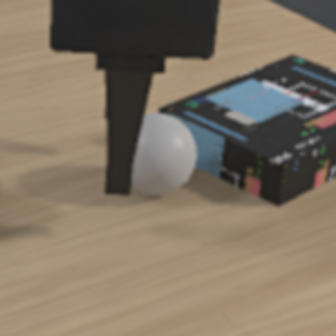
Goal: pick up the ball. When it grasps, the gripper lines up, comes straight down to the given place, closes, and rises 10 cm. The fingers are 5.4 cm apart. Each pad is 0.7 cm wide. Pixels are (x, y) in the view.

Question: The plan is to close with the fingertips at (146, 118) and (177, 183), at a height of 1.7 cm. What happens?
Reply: It's held firmly, and lifts cleanly.
